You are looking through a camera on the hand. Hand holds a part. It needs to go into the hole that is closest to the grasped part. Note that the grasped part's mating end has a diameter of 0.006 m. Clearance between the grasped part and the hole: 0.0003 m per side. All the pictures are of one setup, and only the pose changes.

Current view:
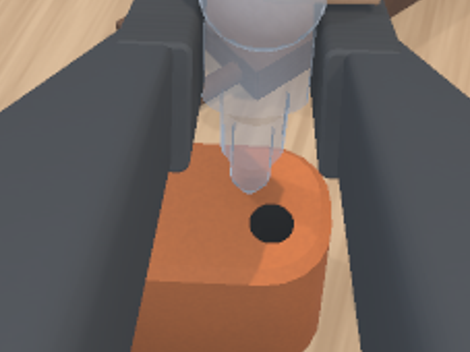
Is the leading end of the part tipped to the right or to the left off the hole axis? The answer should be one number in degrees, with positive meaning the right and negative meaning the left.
-1
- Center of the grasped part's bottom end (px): [249, 184]
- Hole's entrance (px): [271, 223]
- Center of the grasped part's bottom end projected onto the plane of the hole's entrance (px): [249, 185]
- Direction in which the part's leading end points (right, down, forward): [-0.04, 0.74, 0.67]

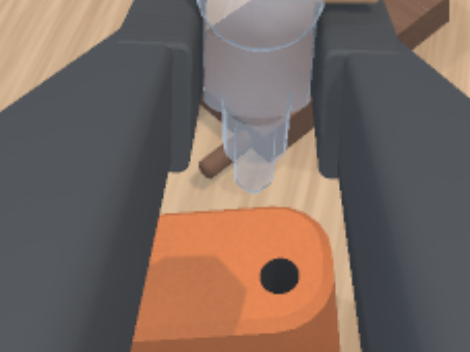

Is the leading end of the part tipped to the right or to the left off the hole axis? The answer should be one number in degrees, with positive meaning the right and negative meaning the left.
-6
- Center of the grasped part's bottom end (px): [253, 185]
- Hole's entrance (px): [279, 275]
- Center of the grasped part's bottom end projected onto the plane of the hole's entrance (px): [266, 270]
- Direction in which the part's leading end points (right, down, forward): [-0.03, 0.74, 0.67]

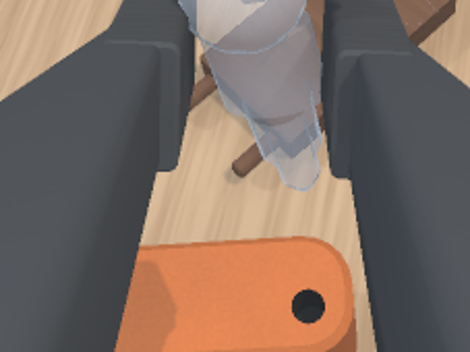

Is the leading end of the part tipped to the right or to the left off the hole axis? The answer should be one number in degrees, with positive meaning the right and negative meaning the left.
+5
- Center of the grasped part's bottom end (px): [303, 182]
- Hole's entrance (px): [308, 306]
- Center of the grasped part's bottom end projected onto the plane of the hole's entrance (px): [323, 306]
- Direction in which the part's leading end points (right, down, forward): [0.21, 0.73, 0.65]

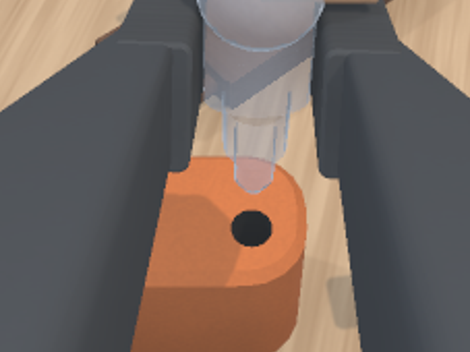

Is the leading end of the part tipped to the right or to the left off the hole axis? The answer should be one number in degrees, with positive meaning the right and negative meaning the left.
0
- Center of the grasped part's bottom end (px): [253, 185]
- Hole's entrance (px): [251, 228]
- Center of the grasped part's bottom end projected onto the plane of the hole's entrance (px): [251, 226]
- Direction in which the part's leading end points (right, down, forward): [-0.03, 0.74, 0.67]

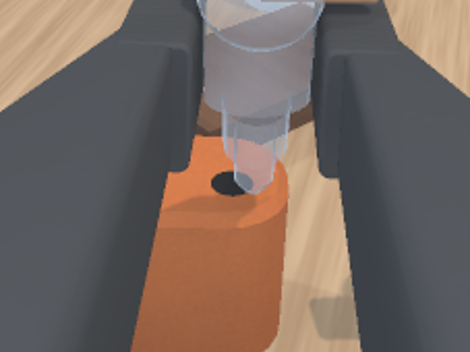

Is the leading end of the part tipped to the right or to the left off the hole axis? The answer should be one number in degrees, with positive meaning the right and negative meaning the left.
+1
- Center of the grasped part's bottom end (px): [253, 185]
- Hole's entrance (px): [232, 183]
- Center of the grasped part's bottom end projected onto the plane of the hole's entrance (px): [252, 196]
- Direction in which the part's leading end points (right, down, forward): [-0.03, 0.74, 0.67]

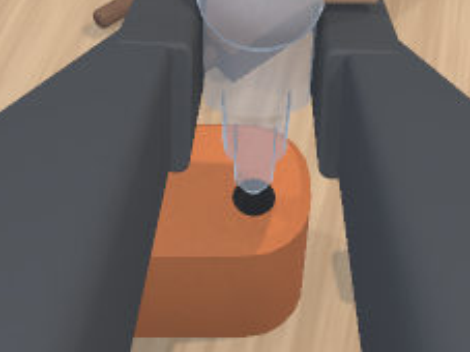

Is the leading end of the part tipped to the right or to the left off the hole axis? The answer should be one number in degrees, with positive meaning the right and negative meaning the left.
0
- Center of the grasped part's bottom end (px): [253, 185]
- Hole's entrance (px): [253, 197]
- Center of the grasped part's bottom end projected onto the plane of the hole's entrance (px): [252, 197]
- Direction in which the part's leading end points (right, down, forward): [-0.03, 0.74, 0.67]

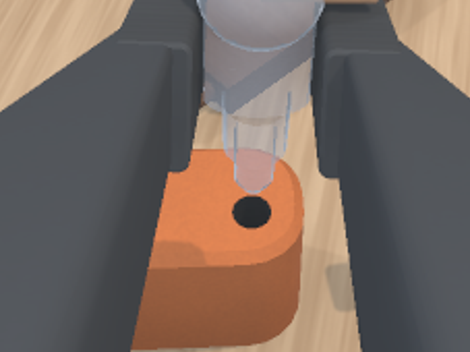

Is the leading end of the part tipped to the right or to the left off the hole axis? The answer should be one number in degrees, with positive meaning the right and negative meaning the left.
-1
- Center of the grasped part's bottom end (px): [253, 185]
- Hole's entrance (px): [251, 211]
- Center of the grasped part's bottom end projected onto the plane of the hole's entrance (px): [253, 253]
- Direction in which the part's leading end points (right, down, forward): [-0.03, 0.74, 0.67]

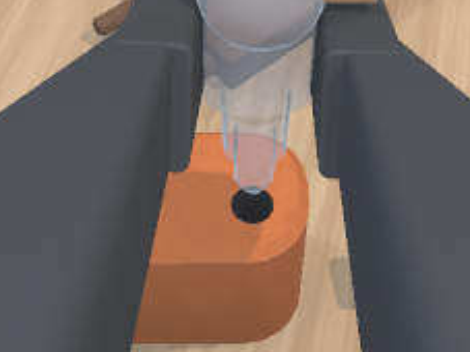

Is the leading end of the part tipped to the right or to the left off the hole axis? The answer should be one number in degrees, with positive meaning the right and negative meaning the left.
0
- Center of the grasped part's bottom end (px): [253, 185]
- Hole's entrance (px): [252, 204]
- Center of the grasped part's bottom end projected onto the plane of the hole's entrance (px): [252, 204]
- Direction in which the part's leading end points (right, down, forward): [-0.03, 0.74, 0.67]
